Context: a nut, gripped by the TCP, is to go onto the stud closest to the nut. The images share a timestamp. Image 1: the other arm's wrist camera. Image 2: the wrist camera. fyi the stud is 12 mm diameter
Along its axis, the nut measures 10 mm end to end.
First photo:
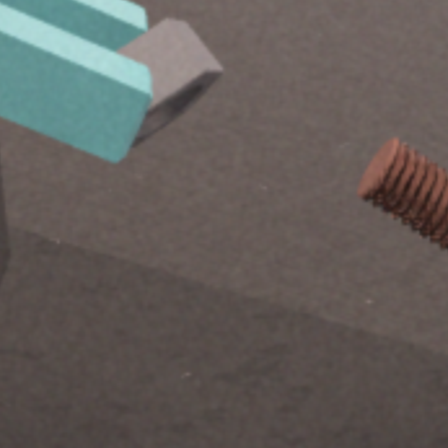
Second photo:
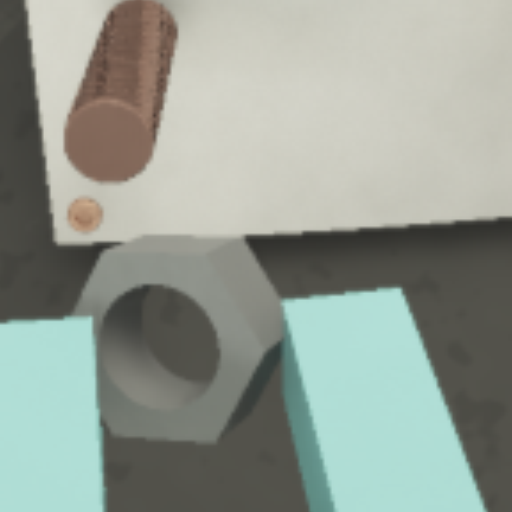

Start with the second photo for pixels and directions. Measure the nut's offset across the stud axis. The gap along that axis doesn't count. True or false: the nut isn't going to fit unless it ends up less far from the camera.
True

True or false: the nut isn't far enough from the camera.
False

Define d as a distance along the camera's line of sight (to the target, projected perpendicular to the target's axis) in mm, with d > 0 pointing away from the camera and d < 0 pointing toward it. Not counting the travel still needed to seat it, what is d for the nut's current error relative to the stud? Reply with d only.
4

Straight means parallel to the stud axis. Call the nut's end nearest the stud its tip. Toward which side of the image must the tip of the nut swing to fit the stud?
Left

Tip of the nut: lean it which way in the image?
Left

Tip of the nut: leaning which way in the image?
Right

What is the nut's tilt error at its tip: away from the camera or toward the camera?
The tip is off by 11° away from the camera.

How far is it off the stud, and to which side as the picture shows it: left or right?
14 mm to the right
